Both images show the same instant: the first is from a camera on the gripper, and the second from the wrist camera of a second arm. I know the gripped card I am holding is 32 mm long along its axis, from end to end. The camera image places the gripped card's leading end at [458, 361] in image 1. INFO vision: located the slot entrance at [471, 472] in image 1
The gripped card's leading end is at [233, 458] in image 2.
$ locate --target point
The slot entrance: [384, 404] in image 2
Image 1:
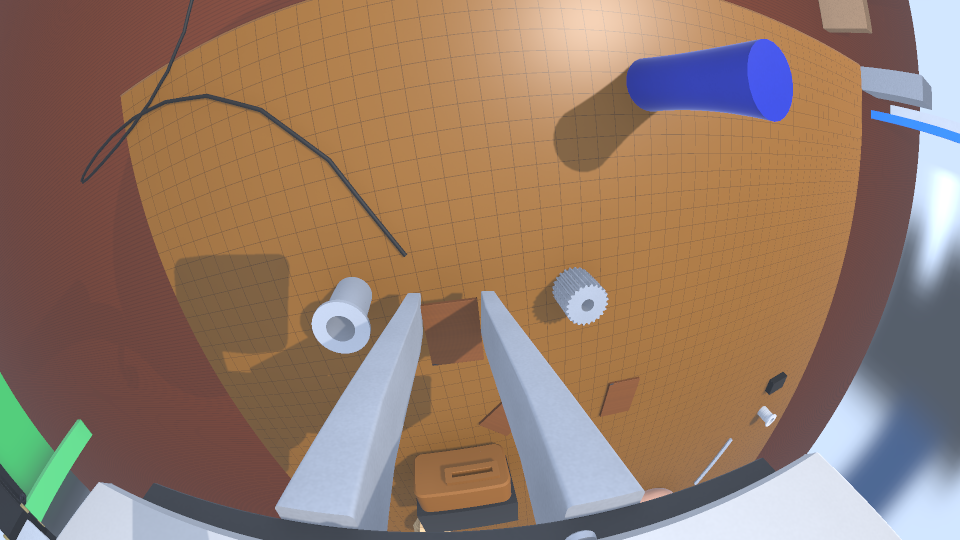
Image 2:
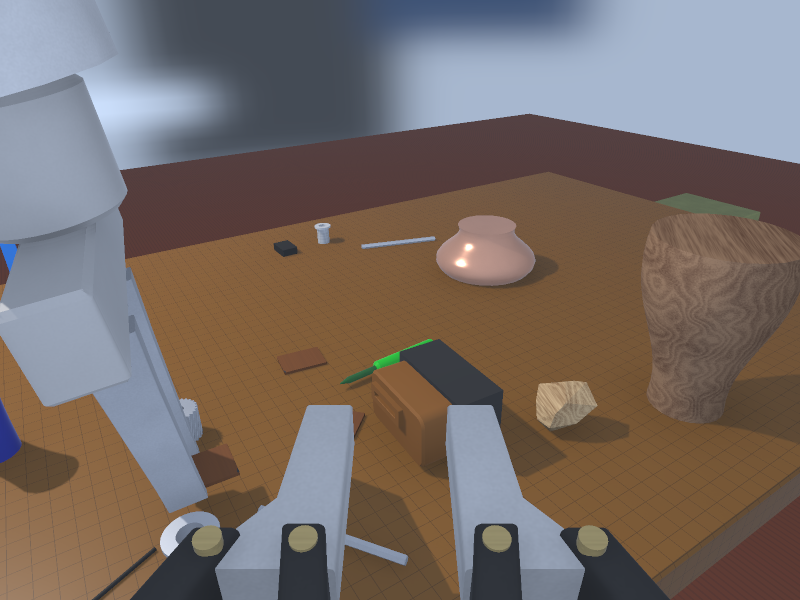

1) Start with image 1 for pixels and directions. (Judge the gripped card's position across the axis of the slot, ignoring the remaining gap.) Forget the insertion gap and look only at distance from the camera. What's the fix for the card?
Move it toward the camera.

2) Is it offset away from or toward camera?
Away

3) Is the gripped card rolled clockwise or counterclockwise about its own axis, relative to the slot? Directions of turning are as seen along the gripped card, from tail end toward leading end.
clockwise

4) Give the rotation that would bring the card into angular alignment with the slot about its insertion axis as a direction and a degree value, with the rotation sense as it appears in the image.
anticlockwise 3 deg
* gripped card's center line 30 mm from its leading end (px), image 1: [449, 305]
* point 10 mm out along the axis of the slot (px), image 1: [470, 463]
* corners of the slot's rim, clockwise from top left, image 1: [451, 472], [491, 466], [492, 470], [452, 477]
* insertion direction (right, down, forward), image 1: [0.10, 0.90, 0.43]
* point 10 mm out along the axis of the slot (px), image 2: [369, 410]
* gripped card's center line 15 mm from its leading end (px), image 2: [204, 469]
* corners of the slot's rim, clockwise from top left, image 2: [374, 391], [394, 413], [394, 418], [374, 395]
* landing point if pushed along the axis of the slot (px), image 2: [381, 404]
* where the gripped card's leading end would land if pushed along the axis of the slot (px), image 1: [477, 468]

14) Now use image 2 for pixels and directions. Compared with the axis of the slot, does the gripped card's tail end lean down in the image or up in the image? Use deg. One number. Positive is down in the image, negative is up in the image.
0
